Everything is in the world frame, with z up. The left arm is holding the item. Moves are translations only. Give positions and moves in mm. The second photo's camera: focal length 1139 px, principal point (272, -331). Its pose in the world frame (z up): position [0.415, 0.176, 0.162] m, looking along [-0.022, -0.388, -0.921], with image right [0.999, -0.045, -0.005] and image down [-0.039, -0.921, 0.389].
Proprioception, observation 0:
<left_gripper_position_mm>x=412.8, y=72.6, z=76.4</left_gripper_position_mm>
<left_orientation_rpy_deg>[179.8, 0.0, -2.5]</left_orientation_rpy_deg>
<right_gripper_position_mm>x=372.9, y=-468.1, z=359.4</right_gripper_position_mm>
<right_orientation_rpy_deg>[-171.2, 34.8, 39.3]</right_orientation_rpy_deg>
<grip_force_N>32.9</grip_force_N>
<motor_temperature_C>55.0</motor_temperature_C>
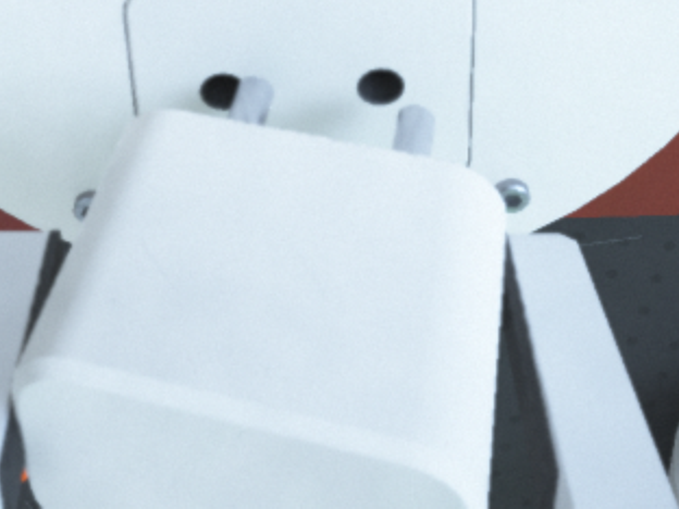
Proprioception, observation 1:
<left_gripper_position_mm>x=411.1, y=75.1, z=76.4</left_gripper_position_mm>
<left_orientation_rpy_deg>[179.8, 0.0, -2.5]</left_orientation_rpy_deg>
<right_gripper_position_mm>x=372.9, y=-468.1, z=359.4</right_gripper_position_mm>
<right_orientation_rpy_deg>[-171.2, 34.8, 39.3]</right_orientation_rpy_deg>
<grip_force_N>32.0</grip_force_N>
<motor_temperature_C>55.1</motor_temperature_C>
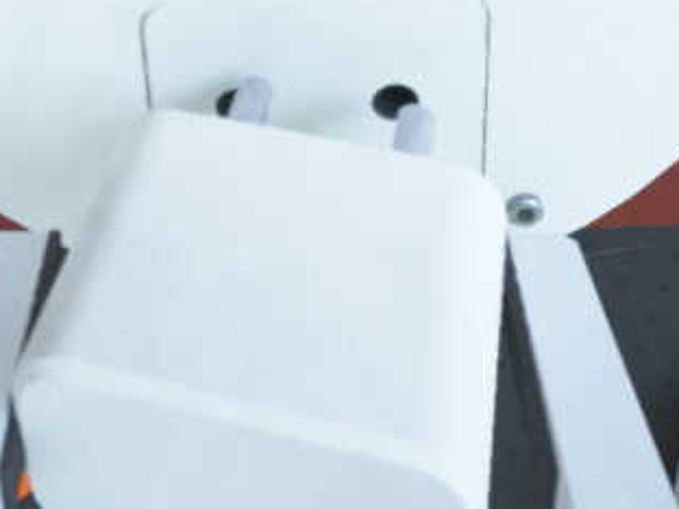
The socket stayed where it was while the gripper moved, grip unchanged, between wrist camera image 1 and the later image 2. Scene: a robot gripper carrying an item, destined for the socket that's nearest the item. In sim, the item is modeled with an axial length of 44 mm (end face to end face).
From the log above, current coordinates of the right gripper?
x=372.9, y=-468.1, z=359.4
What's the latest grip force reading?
32.0 N
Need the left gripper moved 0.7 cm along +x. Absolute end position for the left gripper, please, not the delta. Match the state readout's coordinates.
x=418.1, y=75.1, z=76.4
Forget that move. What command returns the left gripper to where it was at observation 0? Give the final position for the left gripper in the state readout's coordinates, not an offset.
x=412.8, y=72.6, z=76.4
